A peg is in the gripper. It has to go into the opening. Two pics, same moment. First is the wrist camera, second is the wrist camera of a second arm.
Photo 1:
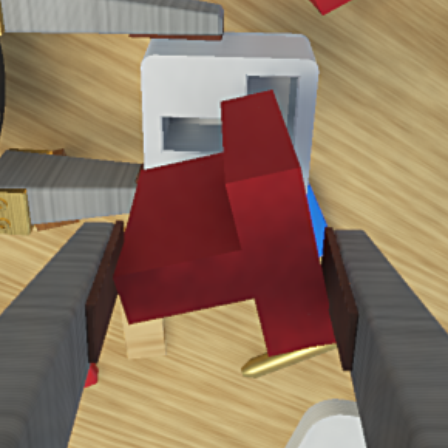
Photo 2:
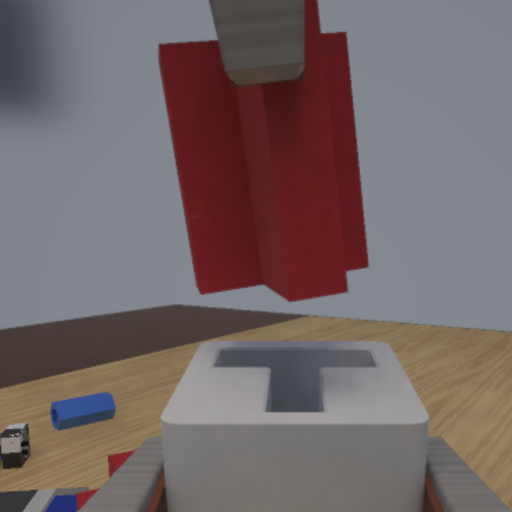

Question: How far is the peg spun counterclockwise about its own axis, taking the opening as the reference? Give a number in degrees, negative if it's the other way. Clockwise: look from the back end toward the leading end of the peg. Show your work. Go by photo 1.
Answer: Across its leading end, its midline runs from (146, 188) to (287, 157)
Matched to the opening, that would run from (143, 172) to (288, 173)
So it's rolled about 14° counterclockwise
So: 14
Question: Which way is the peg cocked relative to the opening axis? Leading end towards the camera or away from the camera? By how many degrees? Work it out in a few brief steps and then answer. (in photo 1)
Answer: Leading end at (216, 173)
30 mm back along its center line: (217, 228)
If it were straight, that would be at (212, 243)
The difference has a component of 14.0 px towards the camera
At about 3.71 px/mm, that's 14.0 / 3.71 = 3.8 mm
Its back end leans asin(3.8 / 30) = 7° that way, so its leading end points away from the camera
So: Away, 7°
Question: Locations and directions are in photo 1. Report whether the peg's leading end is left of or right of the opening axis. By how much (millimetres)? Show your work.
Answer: Leading end at (216, 173), opening at (227, 136)
Gap along the axis ≈ 21.4 mm
Pushed straight in, it lands at (218, 135)
Its miss has a component of 9.4 px left
Scale that way ≈ 3.35 px/mm
Offset = 9.4 / 3.35 = 2.8 mm
So: Left, 2.8 mm
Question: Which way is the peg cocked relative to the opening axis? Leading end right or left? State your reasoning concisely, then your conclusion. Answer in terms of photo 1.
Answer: Leading end at (216, 173)
30 mm back along its center line: (217, 228)
If it were straight, that would be at (212, 243)
The difference has a component of 4.9 px right
At about 4.54 px/mm, that's 4.9 / 4.54 = 1.1 mm
Its back end leans asin(1.1 / 30) = 2° that way, so its leading end points left
So: Left
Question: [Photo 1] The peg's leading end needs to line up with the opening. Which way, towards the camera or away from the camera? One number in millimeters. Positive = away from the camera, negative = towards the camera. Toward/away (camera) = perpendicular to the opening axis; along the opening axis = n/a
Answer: 0.2
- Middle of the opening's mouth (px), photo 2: (294, 374)
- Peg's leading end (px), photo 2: (293, 283)
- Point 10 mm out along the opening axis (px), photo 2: (294, 332)
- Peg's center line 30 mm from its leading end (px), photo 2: (274, 136)
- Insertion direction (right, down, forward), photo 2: [0.00, 0.97, 0.26]
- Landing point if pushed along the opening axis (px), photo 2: (293, 378)
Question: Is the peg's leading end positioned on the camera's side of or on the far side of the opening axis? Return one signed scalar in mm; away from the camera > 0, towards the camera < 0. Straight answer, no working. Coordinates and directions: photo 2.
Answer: -2.8
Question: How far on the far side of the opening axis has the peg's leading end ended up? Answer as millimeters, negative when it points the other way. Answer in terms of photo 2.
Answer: -2.8
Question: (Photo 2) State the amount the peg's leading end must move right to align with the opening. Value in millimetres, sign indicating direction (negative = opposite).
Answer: 0.3
